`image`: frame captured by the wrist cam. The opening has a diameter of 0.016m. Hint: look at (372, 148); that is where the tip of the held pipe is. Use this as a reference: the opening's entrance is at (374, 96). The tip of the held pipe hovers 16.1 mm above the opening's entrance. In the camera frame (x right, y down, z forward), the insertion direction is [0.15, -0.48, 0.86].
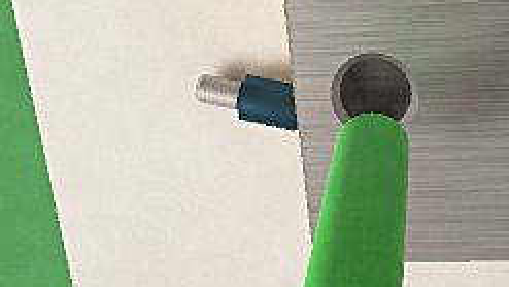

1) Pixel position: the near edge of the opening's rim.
(386, 62)
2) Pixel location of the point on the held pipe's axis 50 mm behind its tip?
(357, 257)
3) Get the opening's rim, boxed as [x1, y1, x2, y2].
[338, 60, 410, 130]
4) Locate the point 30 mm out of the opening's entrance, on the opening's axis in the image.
(355, 148)
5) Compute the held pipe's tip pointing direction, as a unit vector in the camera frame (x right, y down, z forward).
[0.07, -0.46, 0.88]
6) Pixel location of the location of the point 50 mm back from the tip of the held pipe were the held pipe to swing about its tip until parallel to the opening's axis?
(334, 262)
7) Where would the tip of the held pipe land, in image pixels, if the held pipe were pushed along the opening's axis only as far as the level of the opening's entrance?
(381, 120)
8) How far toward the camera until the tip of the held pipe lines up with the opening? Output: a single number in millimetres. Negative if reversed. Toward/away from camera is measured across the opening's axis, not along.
4.8
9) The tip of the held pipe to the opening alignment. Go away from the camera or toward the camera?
toward
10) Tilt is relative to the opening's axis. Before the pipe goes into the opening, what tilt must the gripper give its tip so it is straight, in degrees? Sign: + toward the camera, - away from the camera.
+3°
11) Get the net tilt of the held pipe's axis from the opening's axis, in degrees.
5°
